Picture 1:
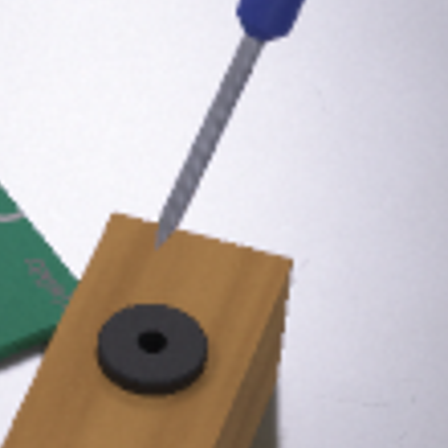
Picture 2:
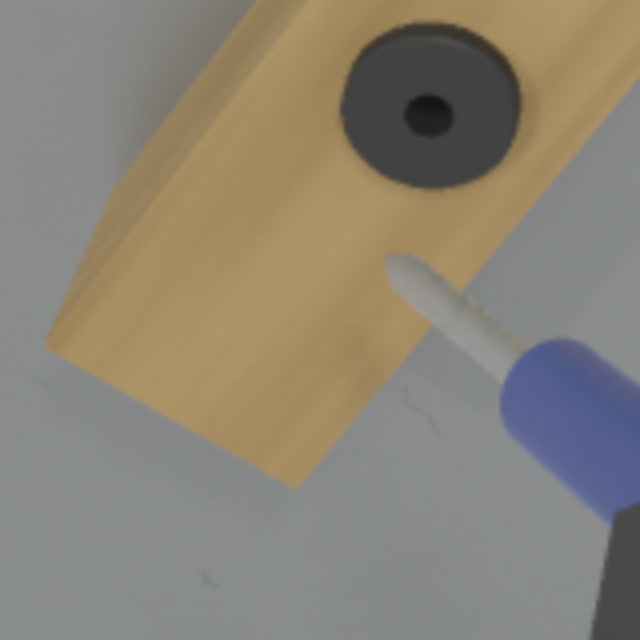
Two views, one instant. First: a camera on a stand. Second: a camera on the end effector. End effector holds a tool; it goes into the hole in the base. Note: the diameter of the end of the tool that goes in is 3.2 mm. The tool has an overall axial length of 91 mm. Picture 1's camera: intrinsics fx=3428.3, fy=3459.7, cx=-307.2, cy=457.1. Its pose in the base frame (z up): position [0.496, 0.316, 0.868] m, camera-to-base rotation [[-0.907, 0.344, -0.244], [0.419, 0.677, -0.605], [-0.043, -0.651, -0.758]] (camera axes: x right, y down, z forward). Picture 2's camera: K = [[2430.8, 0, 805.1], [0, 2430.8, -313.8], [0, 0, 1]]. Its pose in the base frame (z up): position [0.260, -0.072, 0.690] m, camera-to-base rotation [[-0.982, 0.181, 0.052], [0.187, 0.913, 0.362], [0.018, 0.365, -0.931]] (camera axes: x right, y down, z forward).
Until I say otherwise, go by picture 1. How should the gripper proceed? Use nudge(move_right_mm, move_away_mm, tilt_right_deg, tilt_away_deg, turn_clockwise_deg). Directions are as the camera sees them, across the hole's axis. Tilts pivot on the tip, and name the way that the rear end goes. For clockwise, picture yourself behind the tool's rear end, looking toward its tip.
nudge(0.5, 1.1, -19, -26, 0)
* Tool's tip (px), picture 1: (156, 248)
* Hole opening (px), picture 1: (152, 341)
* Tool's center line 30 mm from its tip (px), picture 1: (246, 54)
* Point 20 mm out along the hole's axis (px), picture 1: (161, 243)
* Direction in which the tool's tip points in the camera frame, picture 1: [-0.35, 0.84, 0.42]
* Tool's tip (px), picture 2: (387, 257)
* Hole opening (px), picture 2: (429, 116)
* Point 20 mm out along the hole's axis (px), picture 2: (398, 246)
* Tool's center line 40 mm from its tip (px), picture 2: (583, 419)
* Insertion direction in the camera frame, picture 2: [-0.02, -0.37, 0.93]
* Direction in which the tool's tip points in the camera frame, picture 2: [-0.48, -0.07, 0.88]
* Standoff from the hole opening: 20.3 mm
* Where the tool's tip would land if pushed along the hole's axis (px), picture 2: (419, 124)
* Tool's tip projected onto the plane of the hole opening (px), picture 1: (148, 347)
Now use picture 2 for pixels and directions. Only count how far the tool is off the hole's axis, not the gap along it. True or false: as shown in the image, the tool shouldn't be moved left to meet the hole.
True
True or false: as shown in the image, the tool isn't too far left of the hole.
False
